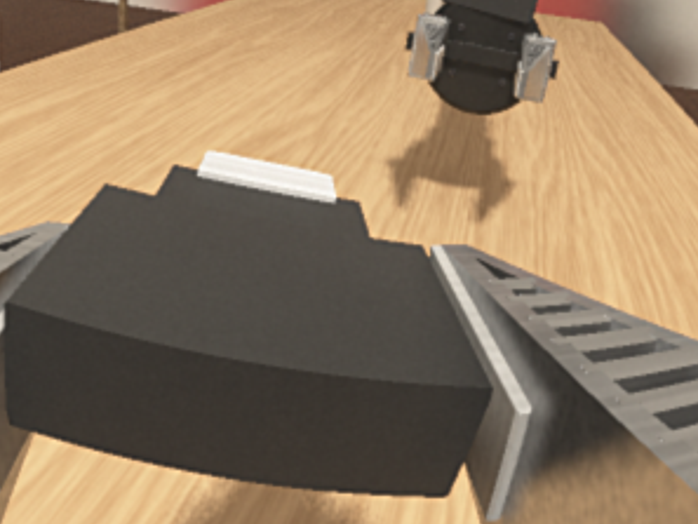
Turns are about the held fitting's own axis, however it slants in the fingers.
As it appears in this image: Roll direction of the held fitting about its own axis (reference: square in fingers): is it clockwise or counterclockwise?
clockwise
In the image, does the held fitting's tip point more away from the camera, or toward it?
away
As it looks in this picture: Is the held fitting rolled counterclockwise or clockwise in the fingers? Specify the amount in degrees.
clockwise, 9 degrees
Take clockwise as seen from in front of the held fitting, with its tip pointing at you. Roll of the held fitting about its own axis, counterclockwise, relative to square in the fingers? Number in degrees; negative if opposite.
+9
